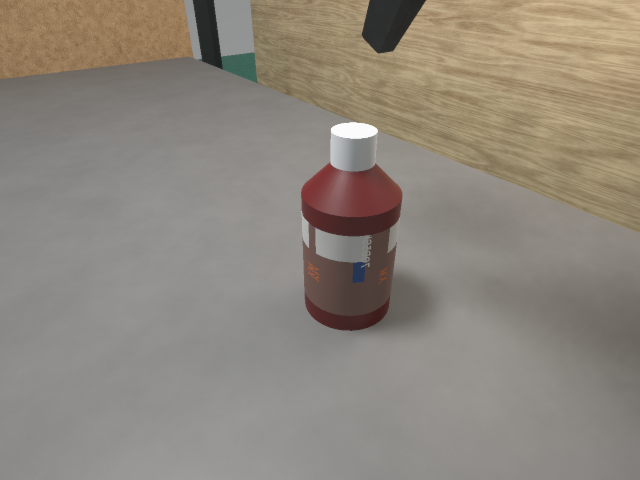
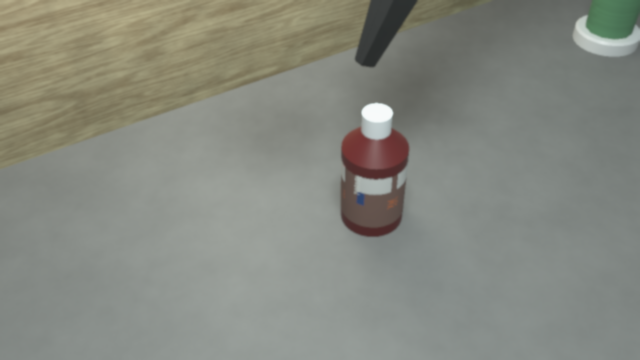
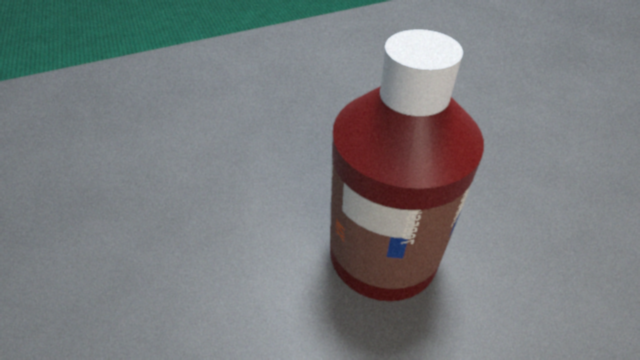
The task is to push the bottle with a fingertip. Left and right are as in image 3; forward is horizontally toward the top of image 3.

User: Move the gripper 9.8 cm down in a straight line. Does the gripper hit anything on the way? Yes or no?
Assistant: Yes
